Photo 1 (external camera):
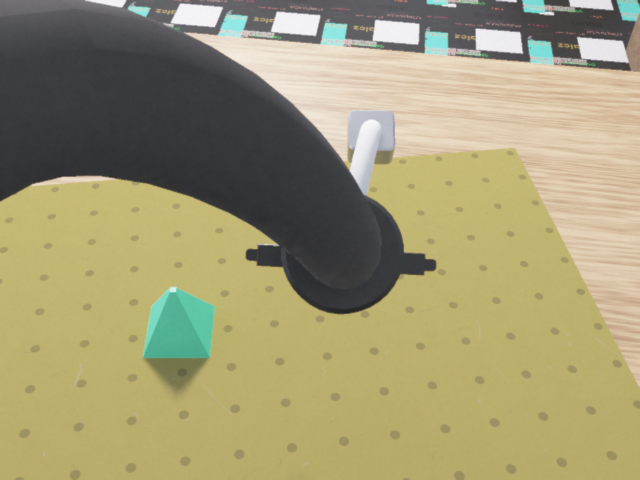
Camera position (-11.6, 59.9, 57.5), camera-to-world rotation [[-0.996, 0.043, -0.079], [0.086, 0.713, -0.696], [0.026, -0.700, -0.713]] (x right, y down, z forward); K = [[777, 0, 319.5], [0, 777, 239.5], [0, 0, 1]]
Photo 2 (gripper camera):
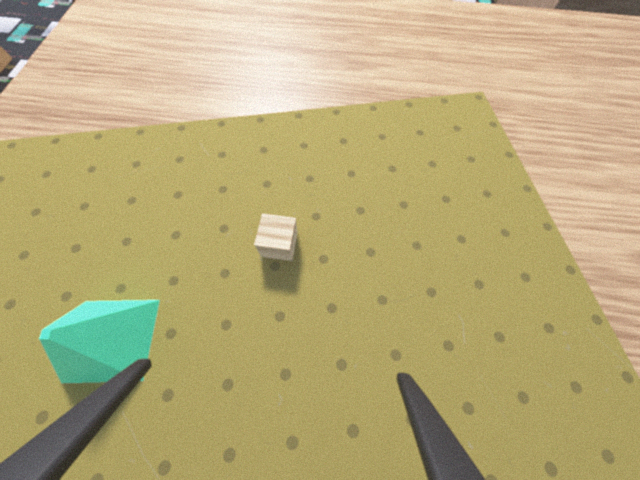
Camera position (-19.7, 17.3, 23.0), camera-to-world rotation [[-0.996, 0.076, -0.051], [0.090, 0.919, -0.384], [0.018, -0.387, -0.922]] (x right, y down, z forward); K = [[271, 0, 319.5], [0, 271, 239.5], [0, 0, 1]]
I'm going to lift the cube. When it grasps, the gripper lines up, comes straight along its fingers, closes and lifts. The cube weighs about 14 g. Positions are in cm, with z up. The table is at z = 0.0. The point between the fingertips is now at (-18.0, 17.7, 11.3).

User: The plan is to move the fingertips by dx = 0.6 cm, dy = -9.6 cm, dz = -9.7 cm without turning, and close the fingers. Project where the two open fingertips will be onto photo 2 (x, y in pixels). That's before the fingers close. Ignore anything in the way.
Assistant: (224, 237) and (336, 242)

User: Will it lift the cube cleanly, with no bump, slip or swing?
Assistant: Yes

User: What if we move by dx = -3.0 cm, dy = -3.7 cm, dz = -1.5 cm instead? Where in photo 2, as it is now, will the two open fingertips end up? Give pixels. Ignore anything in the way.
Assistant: (241, 274) and (432, 285)

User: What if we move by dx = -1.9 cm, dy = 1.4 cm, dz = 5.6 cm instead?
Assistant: (76, 447) and (603, 476)

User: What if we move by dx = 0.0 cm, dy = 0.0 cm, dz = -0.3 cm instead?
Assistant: (156, 362) and (394, 375)
